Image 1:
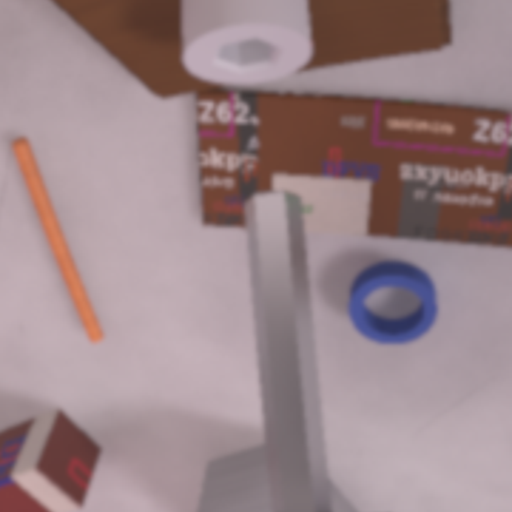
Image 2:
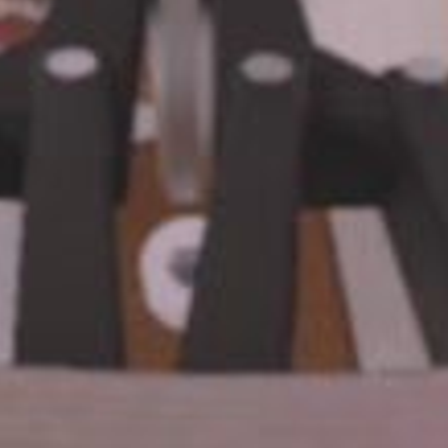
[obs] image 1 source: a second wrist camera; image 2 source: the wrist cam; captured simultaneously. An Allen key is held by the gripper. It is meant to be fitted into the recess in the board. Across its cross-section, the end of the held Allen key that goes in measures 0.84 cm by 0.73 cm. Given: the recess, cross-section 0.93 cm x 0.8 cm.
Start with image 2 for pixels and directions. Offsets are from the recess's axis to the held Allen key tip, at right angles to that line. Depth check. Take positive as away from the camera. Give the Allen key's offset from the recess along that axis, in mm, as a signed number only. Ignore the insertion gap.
+6.6
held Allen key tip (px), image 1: (272, 197)
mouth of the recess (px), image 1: (247, 56)
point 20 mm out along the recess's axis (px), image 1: (256, 184)
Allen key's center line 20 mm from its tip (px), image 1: (284, 333)
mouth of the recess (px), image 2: (194, 263)
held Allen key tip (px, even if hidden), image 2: (185, 182)
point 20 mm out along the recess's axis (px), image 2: (192, 218)
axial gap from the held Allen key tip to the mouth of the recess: 20.2 mm
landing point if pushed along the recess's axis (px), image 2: (187, 230)
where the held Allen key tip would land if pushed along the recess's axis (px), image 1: (263, 74)
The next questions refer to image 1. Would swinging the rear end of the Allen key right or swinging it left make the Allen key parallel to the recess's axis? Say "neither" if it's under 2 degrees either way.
neither
